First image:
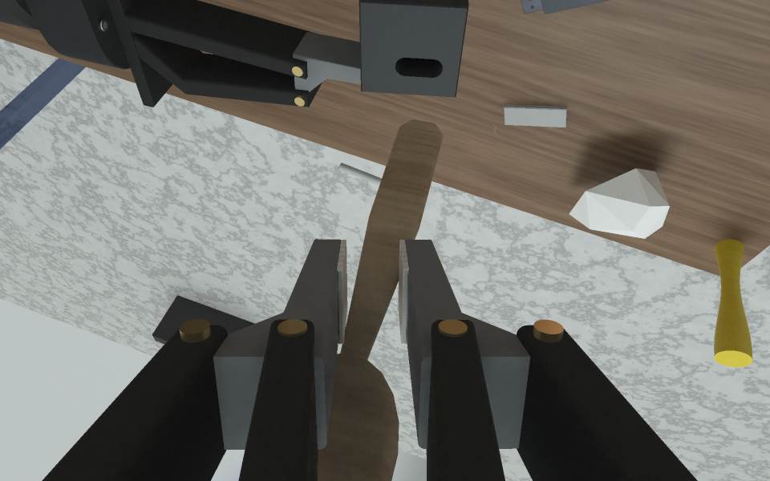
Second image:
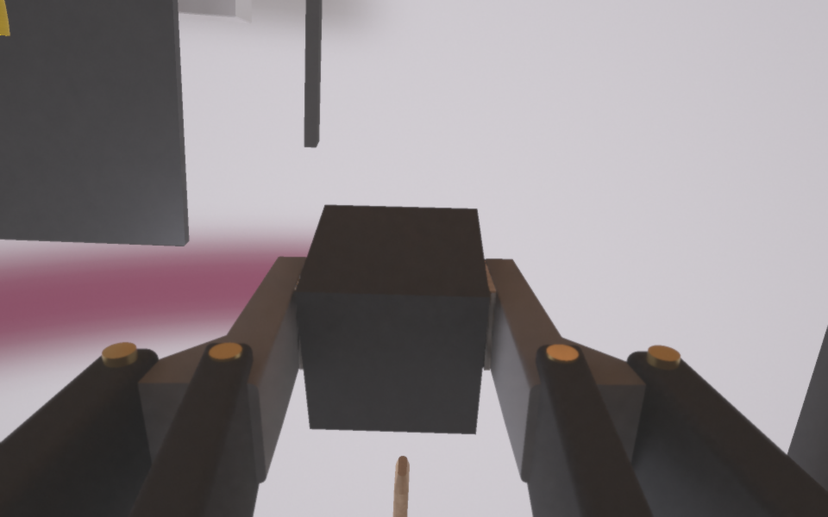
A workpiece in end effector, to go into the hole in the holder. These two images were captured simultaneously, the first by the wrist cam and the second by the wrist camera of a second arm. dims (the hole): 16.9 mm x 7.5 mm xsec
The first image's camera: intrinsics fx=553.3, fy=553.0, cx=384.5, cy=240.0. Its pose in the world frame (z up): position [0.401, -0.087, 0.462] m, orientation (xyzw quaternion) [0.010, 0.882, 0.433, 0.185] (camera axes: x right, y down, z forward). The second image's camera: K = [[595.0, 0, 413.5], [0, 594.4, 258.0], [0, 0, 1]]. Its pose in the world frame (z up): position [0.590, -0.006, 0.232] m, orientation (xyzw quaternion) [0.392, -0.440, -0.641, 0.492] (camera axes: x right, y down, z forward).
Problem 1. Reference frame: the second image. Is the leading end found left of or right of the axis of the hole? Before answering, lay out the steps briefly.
Leading end at (402, 465), hole at (374, 365)
Gap along the axis ≈ 39.1 mm
Pushed straight in, it lands at (403, 359)
Its miss has a component of 29.4 px right
Scale that way ≈ 4.1 px/mm
Offset = 29.4 / 4.1 = 7.2 mm
Final answer: right
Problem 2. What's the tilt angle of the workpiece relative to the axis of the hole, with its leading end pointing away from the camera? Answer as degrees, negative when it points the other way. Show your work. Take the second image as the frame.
Leading end at (402, 465)
10 mm back along its center line: (401, 493)
If it were straight, that would be at (402, 488)
The difference has a component of 4.6 px towards the camera
At about 2.98 px/mm, that's 4.6 / 2.98 = 1.5 mm
Its rear end leans asin(1.5 / 10) = 9° that way, so its leading end points away from the camera
Final answer: 9
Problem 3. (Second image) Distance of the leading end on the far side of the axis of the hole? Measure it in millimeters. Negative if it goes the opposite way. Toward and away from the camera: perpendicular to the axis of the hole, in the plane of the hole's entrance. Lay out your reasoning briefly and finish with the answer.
The second image: leading end at (402, 465), hole at (374, 365)
The first image: leading end at (423, 124), hole at (418, 67)
Let g be the gap along the axis, d the offset away from the second image's camera, and s the offset to the right in the second image
s ≈ 7.2 mm
In the second image it looks 27.9 mm out along the axis: 0.74 g - 0.67 d + 0.02 s = 27.9
In the first image it looks 2.5 mm across the axis (right is positive): 1.0 d + 0.07 s = 2.5
Solving: g = 39.3 mm, d = 2.0 mm
Final answer: 2.0
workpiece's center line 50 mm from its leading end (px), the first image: (384, 255)
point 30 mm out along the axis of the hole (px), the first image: (415, 122)
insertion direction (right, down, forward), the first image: [0.08, -0.78, 0.62]
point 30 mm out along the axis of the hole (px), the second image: (376, 450)
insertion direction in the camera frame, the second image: [0.02, -0.85, -0.53]
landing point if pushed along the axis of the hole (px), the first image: (427, 50)
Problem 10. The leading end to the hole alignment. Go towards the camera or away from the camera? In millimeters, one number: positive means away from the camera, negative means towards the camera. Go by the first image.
7.0
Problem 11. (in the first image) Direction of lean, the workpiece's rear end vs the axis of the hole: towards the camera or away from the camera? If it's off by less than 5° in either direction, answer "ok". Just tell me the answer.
ok
